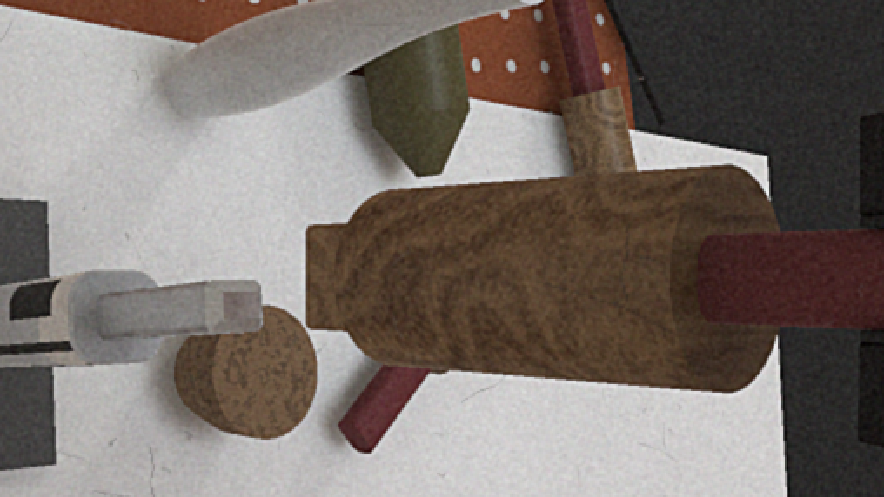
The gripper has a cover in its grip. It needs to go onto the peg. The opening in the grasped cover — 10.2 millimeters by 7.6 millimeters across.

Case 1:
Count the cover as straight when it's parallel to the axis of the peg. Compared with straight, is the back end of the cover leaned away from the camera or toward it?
Away from the camera
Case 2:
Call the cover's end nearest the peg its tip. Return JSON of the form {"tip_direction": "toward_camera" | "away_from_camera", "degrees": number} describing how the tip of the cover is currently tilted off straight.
{"tip_direction": "toward_camera", "degrees": 2}
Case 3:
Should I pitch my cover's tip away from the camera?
Yes.
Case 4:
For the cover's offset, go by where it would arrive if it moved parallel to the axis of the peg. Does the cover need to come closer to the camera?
No.
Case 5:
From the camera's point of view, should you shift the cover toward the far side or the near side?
The far side
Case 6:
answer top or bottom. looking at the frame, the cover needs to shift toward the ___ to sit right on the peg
bottom
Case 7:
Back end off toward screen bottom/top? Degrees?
Toward screen bottom, 5°
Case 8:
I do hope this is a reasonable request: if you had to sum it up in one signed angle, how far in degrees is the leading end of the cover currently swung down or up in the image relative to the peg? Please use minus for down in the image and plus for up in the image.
+5°
